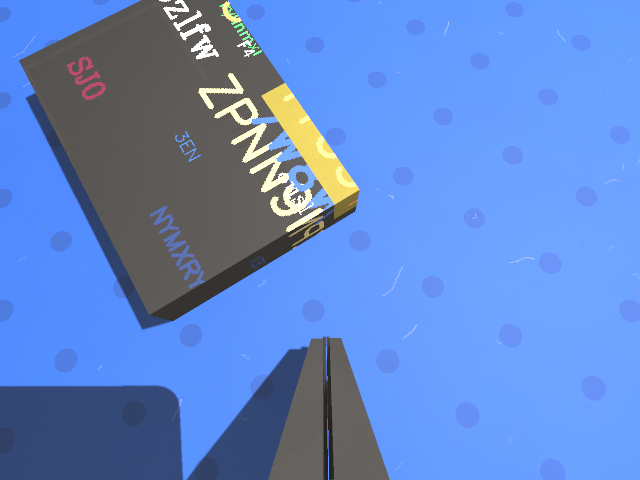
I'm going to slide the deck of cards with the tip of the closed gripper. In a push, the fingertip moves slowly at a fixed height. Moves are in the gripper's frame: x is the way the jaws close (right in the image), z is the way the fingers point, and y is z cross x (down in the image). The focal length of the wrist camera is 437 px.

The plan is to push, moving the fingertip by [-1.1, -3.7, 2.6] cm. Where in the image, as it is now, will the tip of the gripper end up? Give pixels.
[287, 208]

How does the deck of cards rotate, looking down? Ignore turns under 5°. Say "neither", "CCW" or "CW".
CCW
